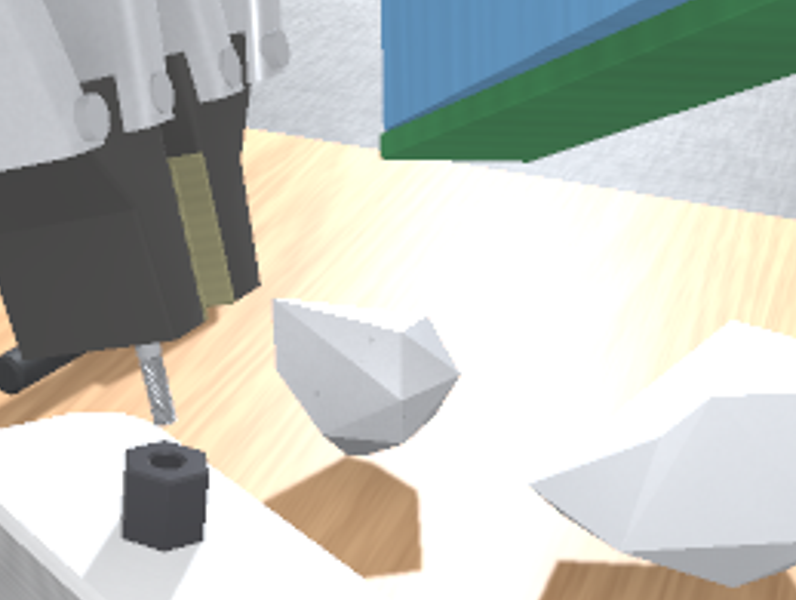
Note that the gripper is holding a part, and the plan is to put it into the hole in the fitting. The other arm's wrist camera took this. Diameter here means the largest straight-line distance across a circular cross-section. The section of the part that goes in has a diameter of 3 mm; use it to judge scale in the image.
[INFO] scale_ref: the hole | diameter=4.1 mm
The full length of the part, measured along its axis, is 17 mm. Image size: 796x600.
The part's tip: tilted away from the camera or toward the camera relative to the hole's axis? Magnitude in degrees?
Toward, 12°
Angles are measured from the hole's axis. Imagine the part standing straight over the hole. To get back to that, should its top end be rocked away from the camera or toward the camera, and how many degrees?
Toward the camera, 12 degrees.
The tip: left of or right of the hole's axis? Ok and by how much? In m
0.000 m
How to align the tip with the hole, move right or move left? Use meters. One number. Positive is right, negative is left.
0.000
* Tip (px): (165, 423)
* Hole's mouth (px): (166, 459)
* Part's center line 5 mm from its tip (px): (156, 383)
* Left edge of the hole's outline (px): (149, 458)
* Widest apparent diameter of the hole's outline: 34 px
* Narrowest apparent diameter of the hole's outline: 16 px
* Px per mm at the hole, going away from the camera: 3.8
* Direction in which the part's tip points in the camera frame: [0.24, 0.94, 0.26]
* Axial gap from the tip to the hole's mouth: 0.004 m
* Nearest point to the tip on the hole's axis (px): (169, 427)
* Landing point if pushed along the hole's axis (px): (163, 455)
